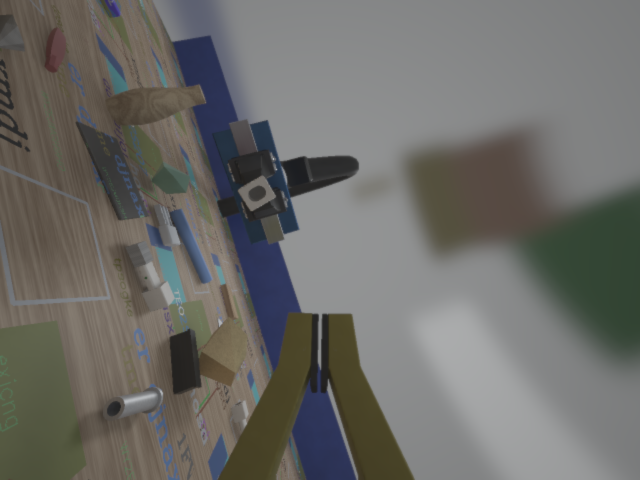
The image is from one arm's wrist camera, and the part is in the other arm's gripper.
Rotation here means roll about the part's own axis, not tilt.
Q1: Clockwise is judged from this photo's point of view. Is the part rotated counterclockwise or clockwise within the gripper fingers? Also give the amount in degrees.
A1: counterclockwise, 14°

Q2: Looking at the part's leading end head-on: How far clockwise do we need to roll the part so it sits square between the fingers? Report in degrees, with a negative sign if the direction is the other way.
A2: 14

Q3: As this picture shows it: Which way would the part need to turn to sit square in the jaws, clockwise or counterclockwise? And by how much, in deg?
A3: clockwise, 14°

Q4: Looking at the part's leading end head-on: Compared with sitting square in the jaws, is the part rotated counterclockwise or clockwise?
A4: counterclockwise
